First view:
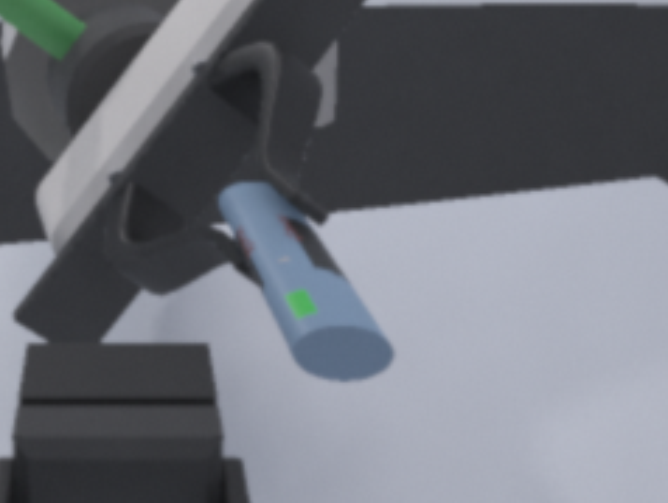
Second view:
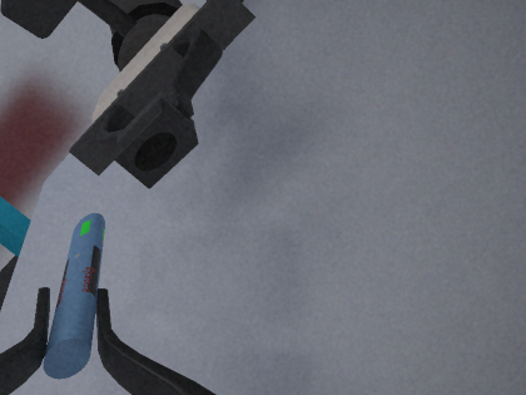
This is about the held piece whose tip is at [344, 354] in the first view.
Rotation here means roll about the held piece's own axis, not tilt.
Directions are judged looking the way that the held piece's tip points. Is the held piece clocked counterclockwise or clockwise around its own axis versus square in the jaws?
Clockwise

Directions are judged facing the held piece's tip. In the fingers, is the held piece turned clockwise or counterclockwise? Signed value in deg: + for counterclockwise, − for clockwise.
26

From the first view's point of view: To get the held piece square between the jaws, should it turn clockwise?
Yes
